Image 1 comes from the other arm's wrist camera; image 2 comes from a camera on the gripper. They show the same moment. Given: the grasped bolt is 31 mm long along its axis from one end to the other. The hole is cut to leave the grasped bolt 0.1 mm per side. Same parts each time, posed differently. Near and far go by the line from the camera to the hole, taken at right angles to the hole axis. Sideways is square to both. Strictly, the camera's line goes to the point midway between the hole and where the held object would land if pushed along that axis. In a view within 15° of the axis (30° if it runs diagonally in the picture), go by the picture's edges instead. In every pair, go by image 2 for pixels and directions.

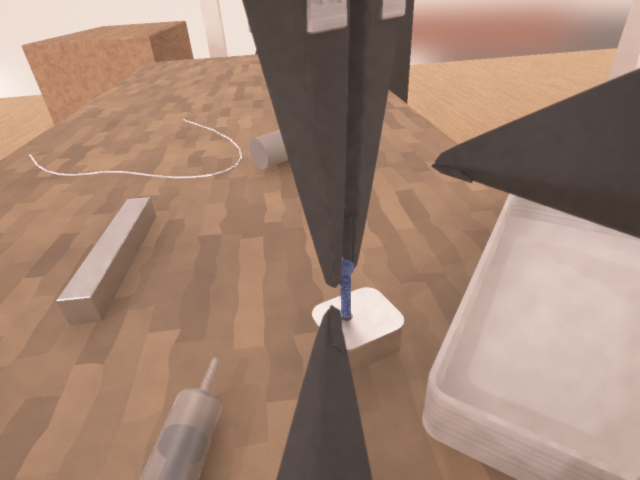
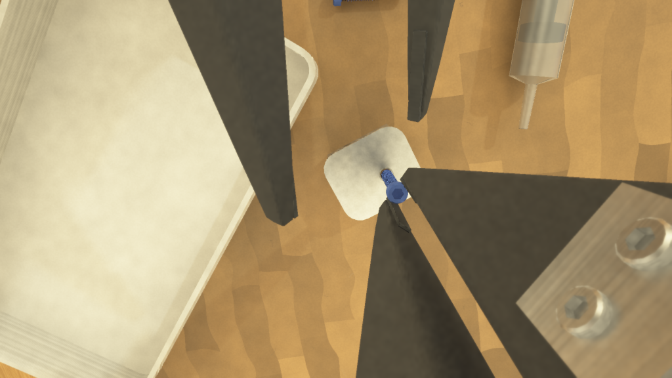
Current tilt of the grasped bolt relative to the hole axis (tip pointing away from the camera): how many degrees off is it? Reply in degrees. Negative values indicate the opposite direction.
+0.1
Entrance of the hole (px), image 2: (386, 174)

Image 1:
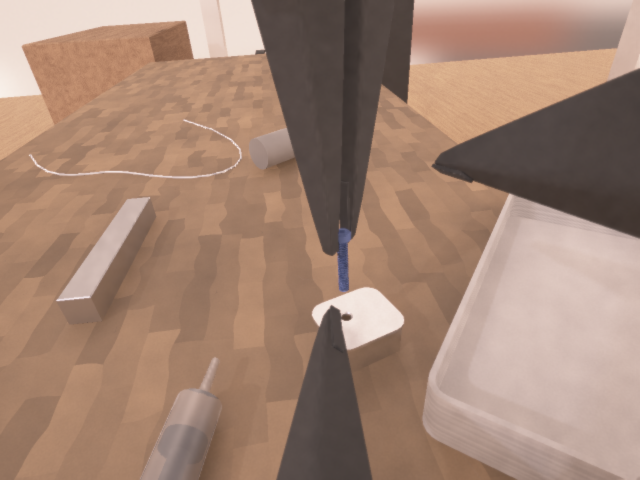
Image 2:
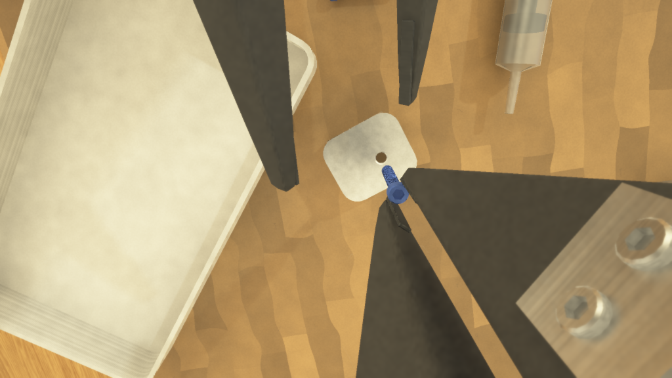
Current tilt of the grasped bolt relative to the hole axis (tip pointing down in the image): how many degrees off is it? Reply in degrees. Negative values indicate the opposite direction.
-4.0
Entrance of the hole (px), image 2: (381, 158)

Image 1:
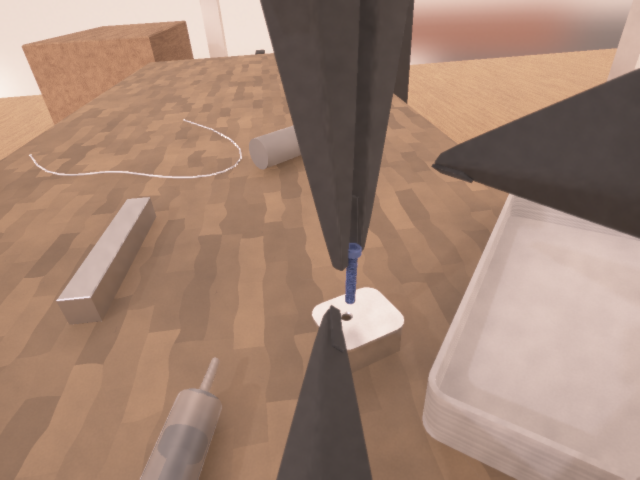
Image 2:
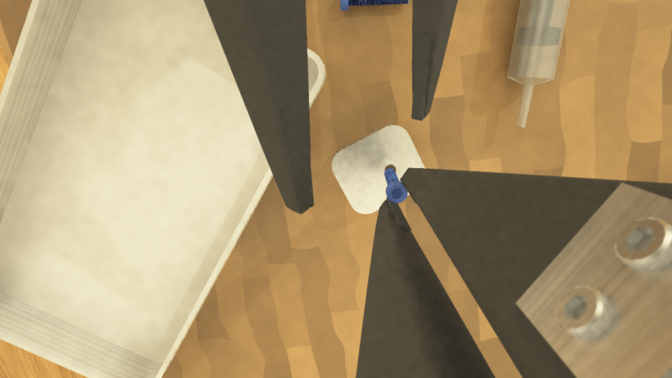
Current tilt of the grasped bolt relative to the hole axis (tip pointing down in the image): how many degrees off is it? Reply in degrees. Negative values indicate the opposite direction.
-0.6
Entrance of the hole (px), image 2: (390, 170)

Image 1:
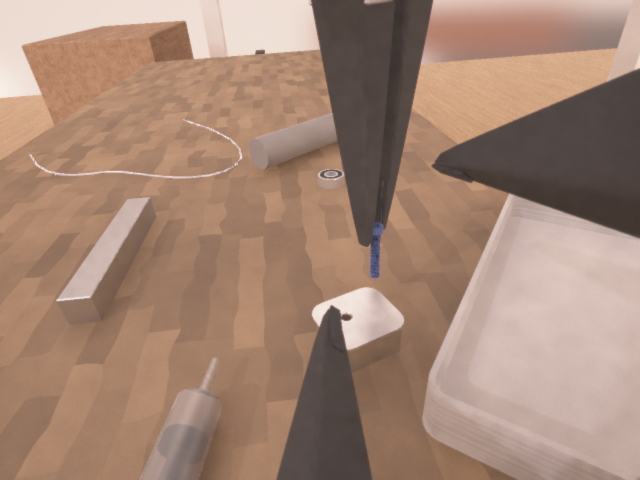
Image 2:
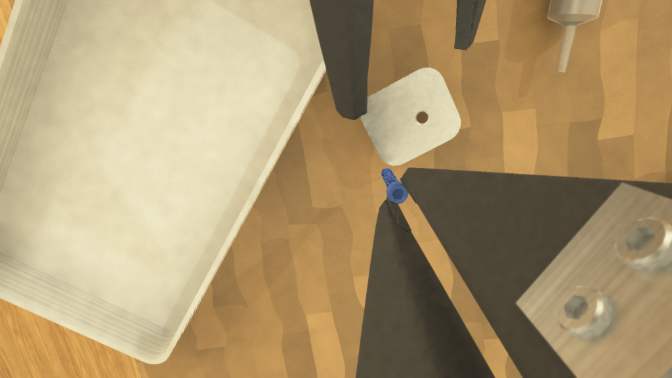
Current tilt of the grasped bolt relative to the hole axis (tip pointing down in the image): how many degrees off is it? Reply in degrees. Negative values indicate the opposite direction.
-0.8
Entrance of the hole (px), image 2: (422, 117)

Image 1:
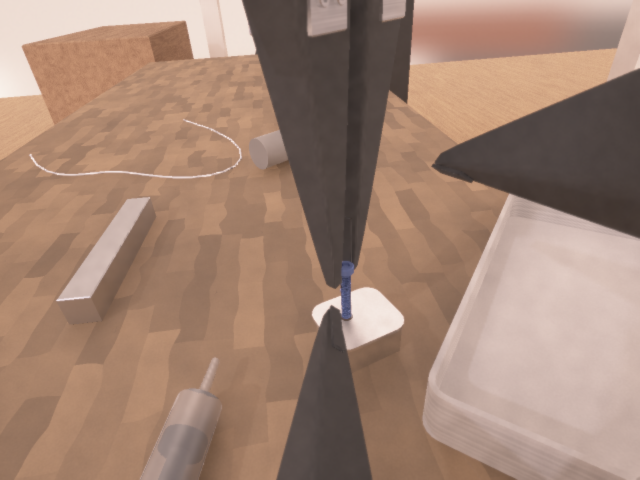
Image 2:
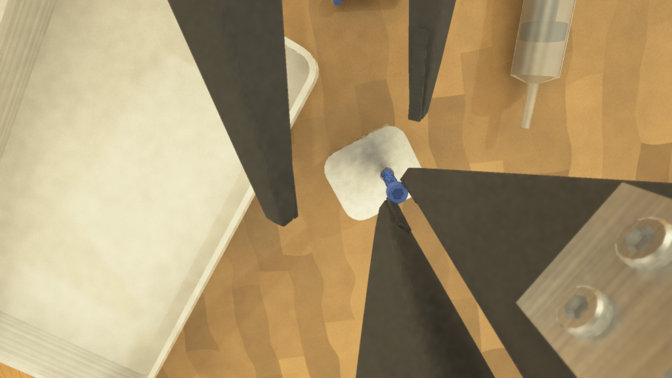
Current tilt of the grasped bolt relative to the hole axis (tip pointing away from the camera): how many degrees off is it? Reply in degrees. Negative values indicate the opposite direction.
0.0
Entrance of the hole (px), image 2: (386, 174)

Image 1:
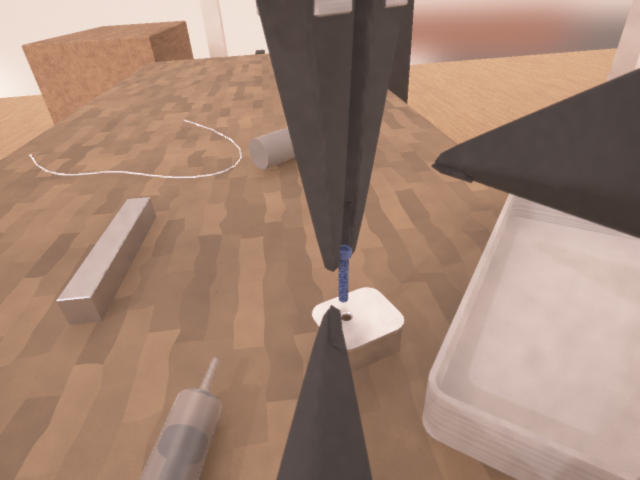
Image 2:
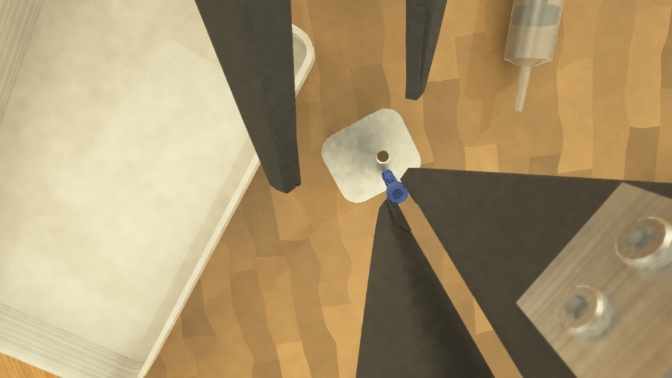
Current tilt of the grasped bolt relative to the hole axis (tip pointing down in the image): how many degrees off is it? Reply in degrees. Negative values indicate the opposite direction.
+0.2
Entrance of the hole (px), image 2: (383, 156)
